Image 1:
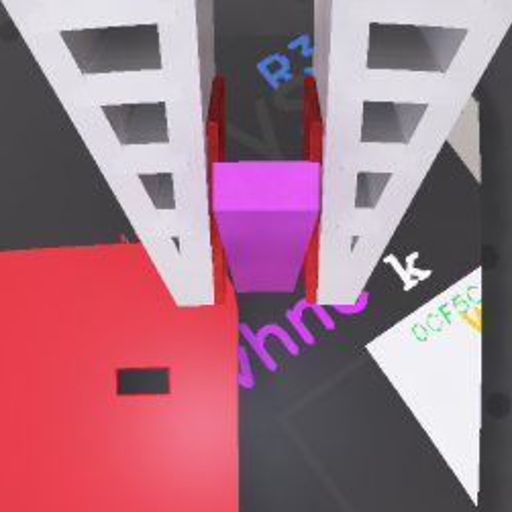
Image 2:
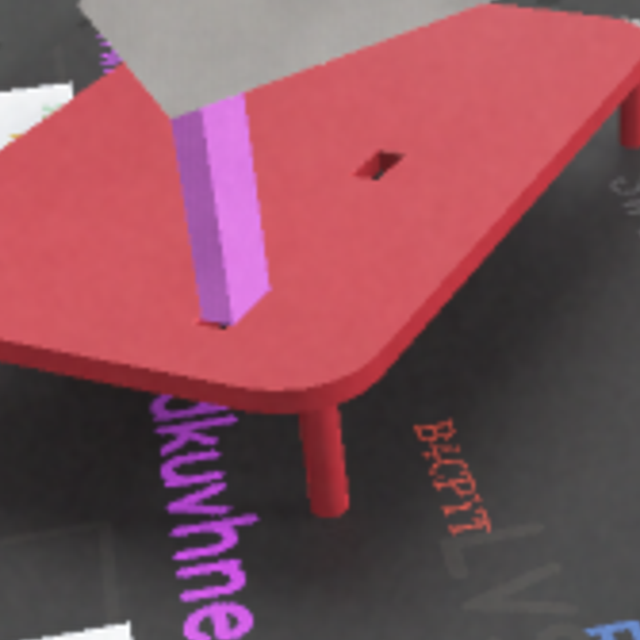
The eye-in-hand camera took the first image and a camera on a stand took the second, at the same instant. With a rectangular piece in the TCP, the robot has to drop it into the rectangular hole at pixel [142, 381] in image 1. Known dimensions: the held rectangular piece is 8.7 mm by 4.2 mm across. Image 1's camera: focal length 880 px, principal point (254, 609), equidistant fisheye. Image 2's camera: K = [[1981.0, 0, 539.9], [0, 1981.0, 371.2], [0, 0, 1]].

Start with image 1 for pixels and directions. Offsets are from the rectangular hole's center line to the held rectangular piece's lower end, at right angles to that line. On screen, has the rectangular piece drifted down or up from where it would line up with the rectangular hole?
Up

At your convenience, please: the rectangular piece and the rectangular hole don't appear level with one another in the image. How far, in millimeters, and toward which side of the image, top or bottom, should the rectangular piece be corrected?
Toward the bottom, 15.9 mm

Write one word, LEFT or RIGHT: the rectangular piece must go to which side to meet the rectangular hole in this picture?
LEFT
